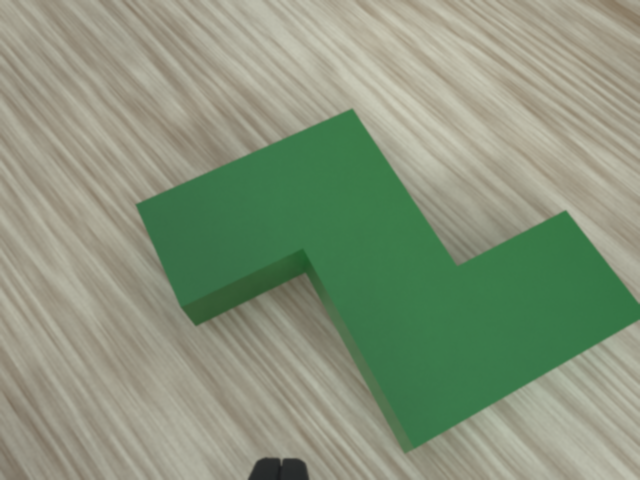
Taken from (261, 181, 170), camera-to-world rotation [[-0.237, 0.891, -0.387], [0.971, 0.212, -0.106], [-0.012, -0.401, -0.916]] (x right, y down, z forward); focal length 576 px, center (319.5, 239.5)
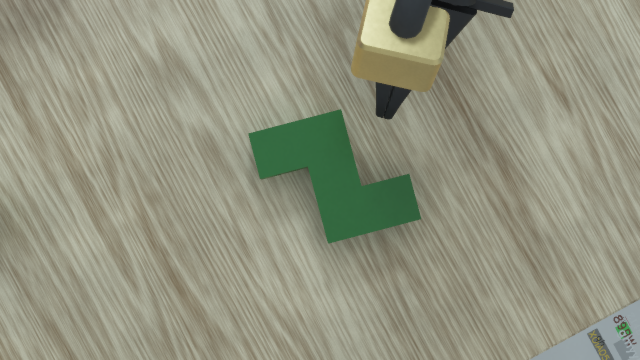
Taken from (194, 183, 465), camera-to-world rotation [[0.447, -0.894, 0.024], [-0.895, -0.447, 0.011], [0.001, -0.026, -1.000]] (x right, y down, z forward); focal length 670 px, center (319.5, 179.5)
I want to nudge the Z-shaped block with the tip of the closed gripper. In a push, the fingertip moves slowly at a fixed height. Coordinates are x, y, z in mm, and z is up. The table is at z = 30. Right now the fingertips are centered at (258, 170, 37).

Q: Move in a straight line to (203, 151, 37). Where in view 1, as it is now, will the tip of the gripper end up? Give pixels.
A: (267, 222)

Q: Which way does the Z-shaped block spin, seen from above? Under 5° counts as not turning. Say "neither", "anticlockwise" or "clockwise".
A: clockwise

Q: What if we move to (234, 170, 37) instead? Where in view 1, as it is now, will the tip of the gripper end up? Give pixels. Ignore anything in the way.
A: (309, 355)

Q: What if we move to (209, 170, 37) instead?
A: (333, 259)

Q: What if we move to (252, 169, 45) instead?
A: (285, 432)
